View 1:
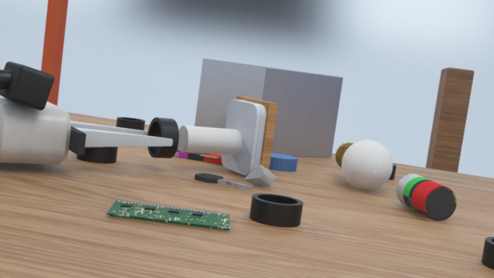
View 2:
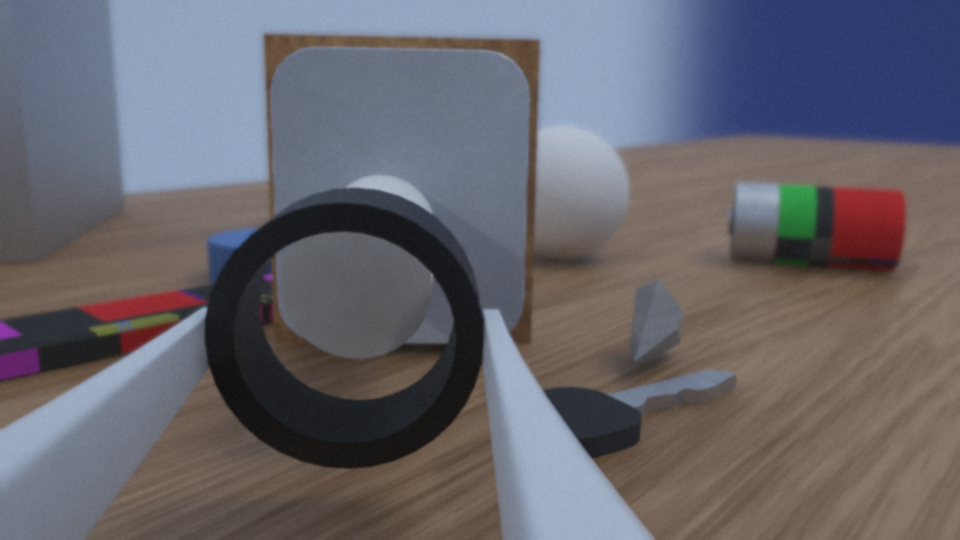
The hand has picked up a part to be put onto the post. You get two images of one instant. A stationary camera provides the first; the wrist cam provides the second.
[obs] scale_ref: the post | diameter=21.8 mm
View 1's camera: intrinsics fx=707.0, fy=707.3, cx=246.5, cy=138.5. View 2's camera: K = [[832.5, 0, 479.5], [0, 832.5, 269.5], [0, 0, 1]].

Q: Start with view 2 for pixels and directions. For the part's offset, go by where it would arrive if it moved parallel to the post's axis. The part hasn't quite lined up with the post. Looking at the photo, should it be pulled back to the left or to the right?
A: It should be pulled back to the left.

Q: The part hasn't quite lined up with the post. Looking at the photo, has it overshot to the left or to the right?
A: It has overshot to the right.
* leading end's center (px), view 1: [170, 138]
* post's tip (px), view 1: [182, 138]
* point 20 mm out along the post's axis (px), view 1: [159, 137]
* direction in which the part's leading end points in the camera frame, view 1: [0.86, 0.06, 0.50]
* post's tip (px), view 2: [356, 286]
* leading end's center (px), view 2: [357, 308]
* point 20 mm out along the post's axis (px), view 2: [340, 326]
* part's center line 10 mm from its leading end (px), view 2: [349, 330]
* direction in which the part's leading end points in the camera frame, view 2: [-0.04, -0.22, 0.97]
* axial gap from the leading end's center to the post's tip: 10.9 mm
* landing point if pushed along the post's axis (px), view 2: [365, 288]
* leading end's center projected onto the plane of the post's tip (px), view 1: [183, 139]

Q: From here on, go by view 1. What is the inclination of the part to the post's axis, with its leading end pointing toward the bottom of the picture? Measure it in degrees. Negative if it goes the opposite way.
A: 0

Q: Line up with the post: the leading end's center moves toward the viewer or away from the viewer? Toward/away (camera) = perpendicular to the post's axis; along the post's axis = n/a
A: away

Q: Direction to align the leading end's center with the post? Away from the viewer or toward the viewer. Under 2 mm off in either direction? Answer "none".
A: none
